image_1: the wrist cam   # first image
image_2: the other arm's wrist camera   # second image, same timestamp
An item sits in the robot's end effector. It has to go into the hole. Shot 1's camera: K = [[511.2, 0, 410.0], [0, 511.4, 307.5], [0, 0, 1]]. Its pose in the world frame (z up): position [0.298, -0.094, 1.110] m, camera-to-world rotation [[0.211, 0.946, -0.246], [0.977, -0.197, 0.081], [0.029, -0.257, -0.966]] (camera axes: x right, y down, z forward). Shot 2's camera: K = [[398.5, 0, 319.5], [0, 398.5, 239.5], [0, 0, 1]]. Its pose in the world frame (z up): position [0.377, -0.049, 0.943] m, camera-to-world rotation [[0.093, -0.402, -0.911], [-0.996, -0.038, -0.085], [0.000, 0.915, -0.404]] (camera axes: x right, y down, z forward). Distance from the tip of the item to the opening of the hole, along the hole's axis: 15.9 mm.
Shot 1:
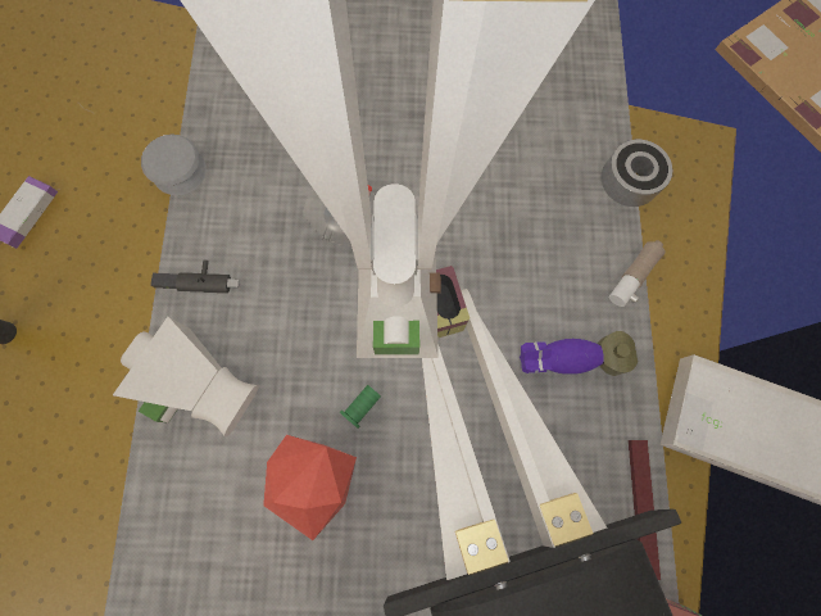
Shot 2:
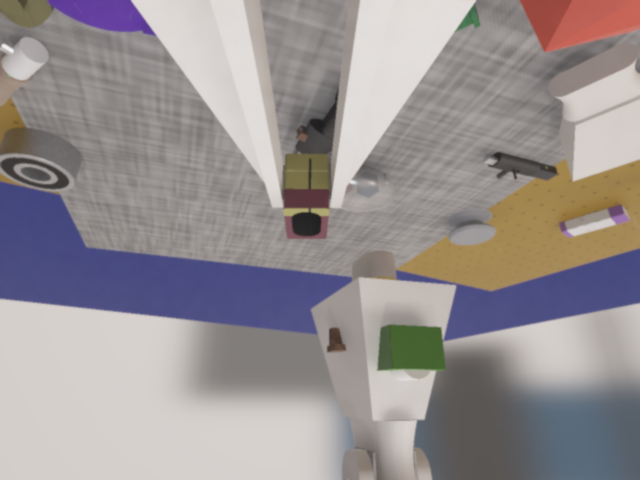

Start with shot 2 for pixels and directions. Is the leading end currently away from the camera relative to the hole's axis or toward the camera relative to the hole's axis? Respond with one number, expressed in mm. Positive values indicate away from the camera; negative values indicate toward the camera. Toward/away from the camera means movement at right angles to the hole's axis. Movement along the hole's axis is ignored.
-2
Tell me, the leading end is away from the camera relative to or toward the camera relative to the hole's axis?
Toward
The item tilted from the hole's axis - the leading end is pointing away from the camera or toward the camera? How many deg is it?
Toward, 2 deg
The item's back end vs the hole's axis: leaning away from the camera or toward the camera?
Away
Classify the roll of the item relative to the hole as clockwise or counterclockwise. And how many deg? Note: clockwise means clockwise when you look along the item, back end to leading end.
Clockwise, 16 deg
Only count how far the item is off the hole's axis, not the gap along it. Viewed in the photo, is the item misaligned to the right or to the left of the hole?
Right
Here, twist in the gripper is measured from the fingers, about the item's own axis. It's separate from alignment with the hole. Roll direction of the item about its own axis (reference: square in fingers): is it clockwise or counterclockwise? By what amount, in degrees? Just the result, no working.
0 deg
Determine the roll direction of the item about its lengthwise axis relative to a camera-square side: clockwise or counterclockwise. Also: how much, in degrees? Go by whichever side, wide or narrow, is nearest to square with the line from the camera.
Clockwise, 25 deg
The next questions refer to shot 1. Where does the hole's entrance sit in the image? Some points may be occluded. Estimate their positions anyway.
[444, 296]
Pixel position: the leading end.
[397, 308]
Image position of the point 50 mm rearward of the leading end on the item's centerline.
[395, 265]
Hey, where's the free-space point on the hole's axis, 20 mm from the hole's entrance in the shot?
[448, 283]
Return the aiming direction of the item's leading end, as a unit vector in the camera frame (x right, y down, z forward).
[-0.01, 0.31, 0.95]
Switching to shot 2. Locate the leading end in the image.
[372, 259]
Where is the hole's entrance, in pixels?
[306, 225]
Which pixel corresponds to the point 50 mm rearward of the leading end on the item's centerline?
[379, 405]
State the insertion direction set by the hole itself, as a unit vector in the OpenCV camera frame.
[0.00, -0.92, 0.39]
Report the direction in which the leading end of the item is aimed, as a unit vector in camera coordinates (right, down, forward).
[0.00, -0.94, 0.35]
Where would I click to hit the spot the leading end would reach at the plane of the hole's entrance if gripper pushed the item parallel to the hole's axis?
[370, 220]
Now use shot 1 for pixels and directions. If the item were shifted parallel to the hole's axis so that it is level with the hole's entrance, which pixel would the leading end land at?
[398, 318]
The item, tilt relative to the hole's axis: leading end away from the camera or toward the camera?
Toward
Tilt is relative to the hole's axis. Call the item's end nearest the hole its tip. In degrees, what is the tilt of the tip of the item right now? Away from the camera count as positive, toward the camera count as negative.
-2°
